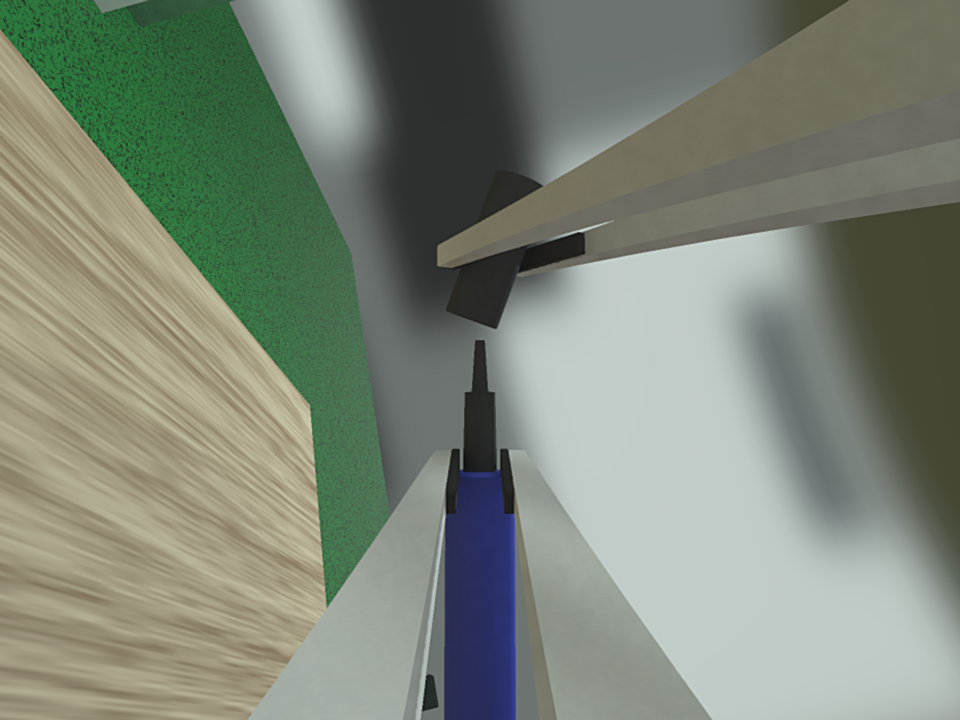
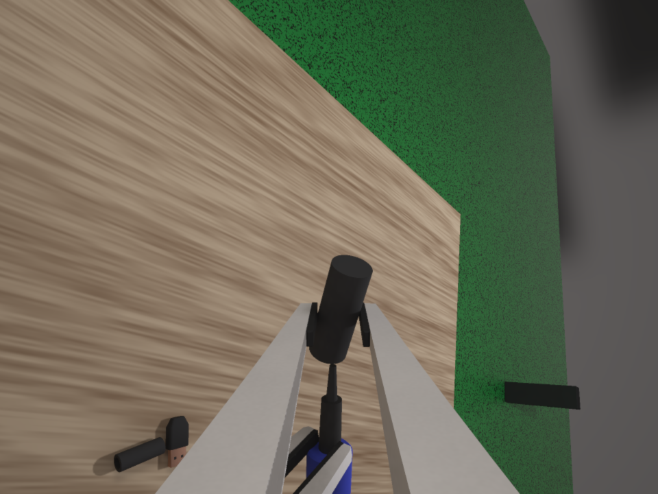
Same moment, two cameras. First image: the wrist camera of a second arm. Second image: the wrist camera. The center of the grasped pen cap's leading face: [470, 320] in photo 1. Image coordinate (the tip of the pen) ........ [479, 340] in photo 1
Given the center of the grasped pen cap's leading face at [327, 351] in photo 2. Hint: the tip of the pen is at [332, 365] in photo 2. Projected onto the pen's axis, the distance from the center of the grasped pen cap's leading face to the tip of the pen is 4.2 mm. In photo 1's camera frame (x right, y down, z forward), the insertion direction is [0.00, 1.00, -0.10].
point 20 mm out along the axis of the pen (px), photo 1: [479, 246]
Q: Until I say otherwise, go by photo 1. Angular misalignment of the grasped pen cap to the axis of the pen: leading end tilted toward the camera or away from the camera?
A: away
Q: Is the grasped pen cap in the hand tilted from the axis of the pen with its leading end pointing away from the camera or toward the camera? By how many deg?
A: 8° away
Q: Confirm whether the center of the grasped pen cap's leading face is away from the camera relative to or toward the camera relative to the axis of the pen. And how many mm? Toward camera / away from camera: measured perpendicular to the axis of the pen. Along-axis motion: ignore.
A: 0.4 mm toward
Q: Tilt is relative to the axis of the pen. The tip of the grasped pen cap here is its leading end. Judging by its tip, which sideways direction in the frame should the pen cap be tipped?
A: Right
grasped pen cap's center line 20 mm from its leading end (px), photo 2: [343, 296]
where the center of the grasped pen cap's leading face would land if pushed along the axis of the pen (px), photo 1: [470, 340]
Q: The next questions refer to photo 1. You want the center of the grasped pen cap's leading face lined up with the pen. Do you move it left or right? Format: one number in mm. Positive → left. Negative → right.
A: -1.9
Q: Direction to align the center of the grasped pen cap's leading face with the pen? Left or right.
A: right
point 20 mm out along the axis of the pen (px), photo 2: [335, 300]
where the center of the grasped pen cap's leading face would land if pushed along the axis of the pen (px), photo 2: [327, 364]
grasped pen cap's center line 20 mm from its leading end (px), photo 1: [504, 228]
